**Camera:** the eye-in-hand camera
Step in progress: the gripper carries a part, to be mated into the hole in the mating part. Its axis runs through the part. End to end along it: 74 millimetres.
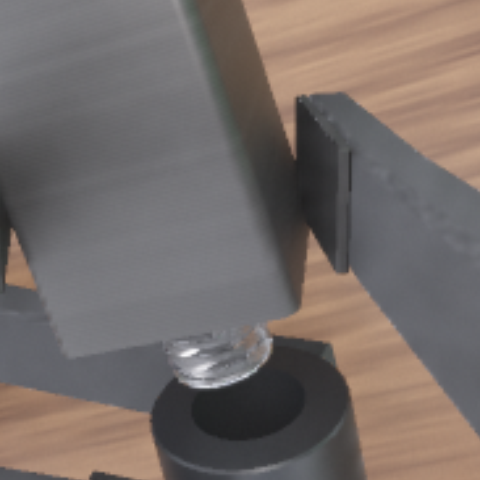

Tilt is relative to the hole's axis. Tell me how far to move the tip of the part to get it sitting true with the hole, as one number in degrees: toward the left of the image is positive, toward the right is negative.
6°
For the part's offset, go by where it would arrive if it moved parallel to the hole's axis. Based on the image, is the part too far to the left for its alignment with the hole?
Yes
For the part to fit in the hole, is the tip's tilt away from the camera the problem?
No
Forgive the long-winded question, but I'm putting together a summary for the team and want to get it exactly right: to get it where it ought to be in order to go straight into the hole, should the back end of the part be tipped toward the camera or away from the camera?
Toward
